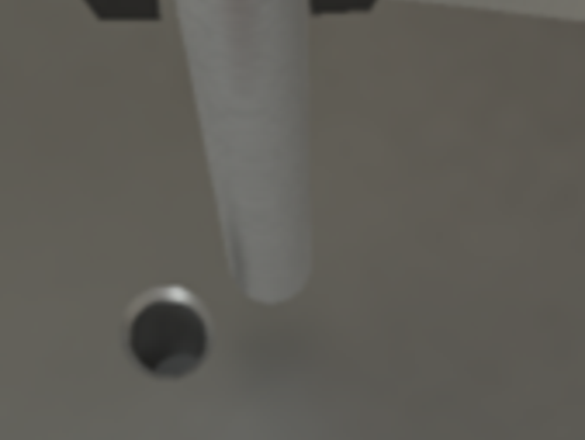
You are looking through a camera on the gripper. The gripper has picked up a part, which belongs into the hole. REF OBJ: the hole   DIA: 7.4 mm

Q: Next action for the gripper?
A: Tilt the part's rear end 3° to the right, pivoting on its tip. Move the part 10.1 mm to the left and 0.6 mm toward the viewer. Then slide it straight in.
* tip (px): x=270, y=262
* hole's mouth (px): x=167, y=333
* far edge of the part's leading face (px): x=264, y=222
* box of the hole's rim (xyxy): [128, 295, 206, 371]
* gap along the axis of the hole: 10.0 mm
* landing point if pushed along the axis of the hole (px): x=271, y=313
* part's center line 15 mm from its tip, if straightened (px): x=268, y=155
